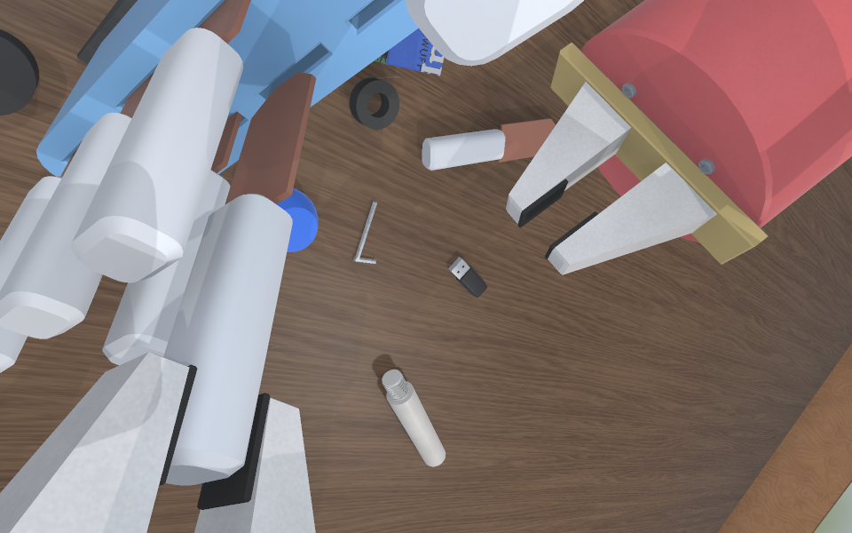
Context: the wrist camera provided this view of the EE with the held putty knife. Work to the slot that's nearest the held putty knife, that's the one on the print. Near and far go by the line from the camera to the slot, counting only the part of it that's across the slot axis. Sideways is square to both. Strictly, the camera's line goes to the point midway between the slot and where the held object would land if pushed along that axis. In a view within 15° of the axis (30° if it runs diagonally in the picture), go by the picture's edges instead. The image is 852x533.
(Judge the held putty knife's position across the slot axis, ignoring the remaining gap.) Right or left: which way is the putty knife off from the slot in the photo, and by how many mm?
Left, 1 mm
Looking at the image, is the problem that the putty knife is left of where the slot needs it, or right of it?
It's left of it.
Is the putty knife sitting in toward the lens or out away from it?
out
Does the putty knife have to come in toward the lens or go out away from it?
in
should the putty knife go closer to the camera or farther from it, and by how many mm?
closer to the camera, 2 mm
